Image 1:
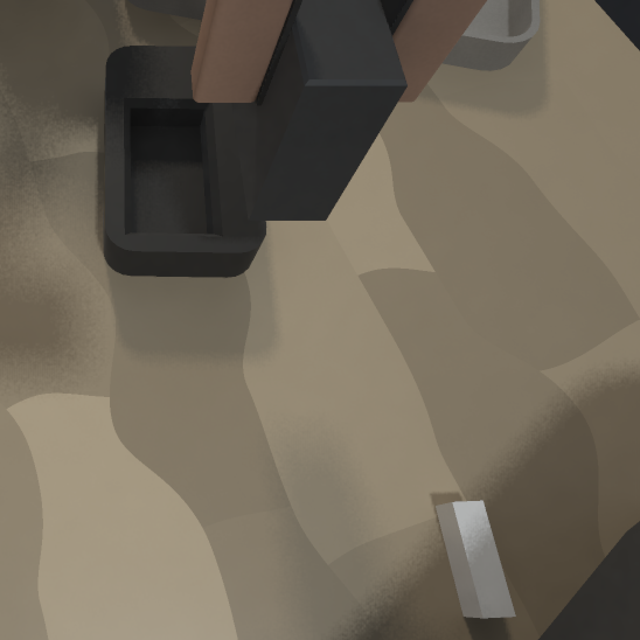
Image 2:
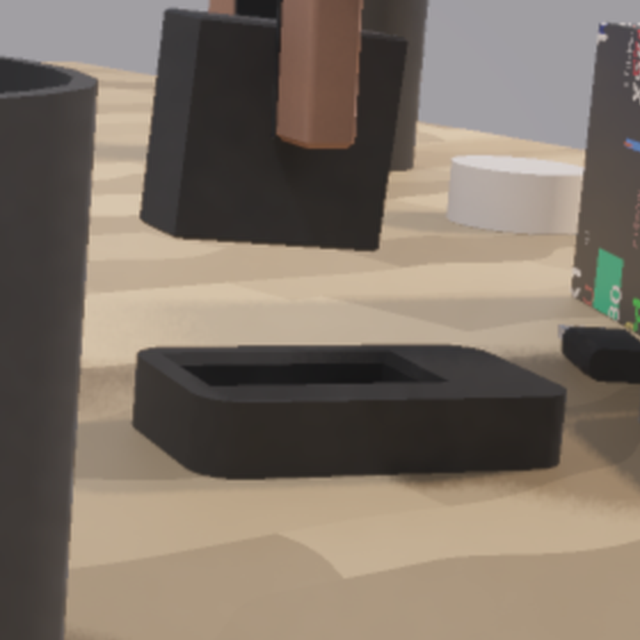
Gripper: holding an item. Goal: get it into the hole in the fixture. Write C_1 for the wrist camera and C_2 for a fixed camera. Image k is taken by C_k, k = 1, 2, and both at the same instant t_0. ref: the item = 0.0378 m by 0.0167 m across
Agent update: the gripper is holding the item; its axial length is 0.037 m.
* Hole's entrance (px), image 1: [170, 163]
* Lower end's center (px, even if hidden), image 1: [274, 155]
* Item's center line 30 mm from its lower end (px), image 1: [322, 38]
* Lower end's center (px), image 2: [258, 237]
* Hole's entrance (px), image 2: [304, 367]
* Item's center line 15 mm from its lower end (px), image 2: [269, 150]
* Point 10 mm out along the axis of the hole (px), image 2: [308, 314]
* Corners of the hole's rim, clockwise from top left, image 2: [173, 355], [383, 352], [436, 379], [216, 383]
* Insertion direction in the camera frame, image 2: [-0.07, 0.98, 0.19]
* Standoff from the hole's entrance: 27.5 mm
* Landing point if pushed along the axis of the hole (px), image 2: [246, 393]
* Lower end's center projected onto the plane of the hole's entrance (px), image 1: [244, 222]
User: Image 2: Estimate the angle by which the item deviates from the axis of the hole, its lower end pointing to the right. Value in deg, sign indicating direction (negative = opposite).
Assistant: -3
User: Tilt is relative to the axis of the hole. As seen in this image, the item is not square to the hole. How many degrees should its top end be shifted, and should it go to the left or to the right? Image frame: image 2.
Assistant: 3 degrees, to the left
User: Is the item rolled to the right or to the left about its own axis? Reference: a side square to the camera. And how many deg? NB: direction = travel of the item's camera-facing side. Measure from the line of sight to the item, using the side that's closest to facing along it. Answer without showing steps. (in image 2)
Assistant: Right, 25 degrees
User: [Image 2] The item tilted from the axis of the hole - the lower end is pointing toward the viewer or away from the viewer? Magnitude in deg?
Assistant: Toward, 1 degree
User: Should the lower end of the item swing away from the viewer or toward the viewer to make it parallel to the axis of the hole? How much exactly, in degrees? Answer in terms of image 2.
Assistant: Away, 1 degree
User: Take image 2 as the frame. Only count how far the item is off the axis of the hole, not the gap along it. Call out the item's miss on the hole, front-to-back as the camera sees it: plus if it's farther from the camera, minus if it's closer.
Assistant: -25.4 mm
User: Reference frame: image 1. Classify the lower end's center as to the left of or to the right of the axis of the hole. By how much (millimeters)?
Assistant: Right, 24.2 mm
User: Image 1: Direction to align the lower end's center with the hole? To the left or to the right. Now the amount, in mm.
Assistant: Left, 24.2 mm
